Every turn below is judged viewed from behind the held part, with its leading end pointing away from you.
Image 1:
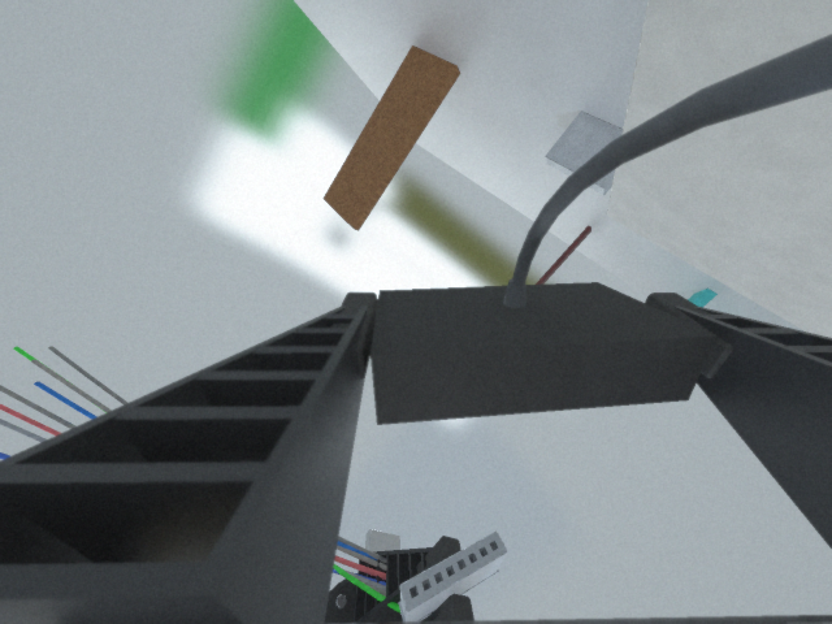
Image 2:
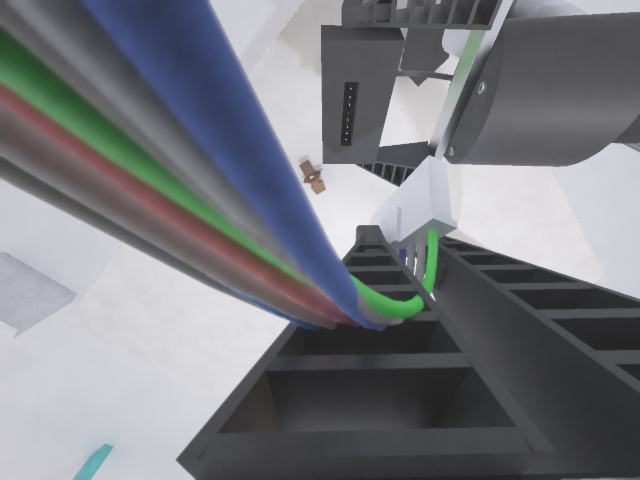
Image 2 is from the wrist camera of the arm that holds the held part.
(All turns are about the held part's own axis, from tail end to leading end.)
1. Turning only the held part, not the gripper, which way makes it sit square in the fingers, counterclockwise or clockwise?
Counterclockwise
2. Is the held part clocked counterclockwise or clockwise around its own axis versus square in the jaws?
Clockwise
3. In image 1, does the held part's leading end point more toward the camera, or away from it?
Toward
